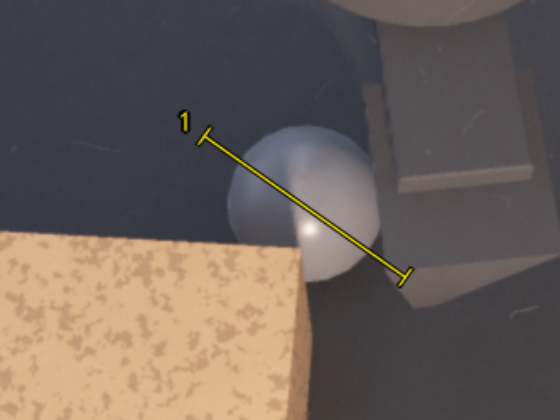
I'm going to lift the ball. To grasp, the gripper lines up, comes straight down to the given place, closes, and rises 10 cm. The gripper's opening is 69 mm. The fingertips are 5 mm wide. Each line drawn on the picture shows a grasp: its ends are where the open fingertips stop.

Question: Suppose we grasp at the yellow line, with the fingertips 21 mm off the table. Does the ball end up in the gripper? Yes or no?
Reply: Yes
